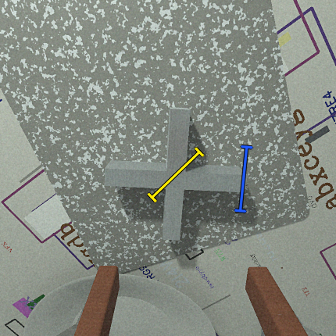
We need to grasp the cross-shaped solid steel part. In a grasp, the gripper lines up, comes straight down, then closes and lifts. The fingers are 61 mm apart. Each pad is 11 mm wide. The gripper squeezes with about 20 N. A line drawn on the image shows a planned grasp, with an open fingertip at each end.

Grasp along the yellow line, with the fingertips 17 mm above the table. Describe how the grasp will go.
It's held firmly, and lifts cleanly.
